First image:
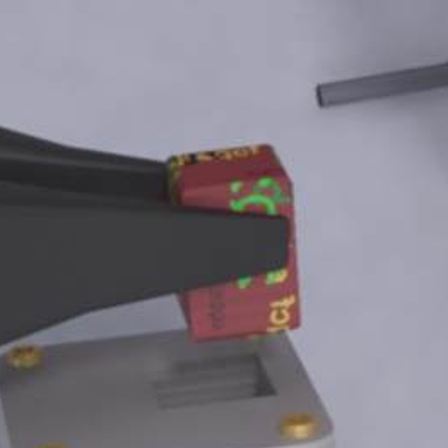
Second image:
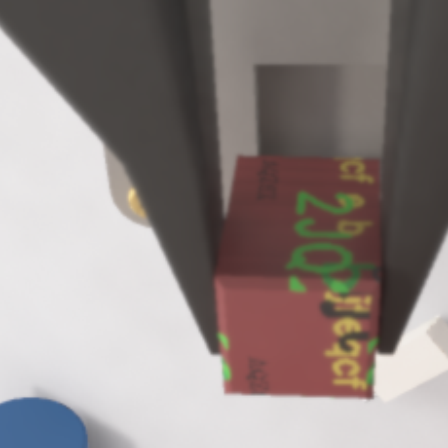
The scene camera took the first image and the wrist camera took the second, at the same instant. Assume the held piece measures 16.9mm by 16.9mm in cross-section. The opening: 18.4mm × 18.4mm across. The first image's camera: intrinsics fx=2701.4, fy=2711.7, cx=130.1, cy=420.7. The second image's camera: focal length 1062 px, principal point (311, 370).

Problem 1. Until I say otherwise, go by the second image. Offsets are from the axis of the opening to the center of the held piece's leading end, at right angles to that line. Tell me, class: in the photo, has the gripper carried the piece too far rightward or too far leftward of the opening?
It has carried it too far leftward.

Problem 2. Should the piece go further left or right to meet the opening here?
right

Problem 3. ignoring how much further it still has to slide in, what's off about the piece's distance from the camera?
it's too far

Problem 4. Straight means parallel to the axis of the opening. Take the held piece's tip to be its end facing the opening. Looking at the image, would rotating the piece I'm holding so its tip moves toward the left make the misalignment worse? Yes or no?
No

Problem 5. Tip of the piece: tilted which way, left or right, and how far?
3° to the right

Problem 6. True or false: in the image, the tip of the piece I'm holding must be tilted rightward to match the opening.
False
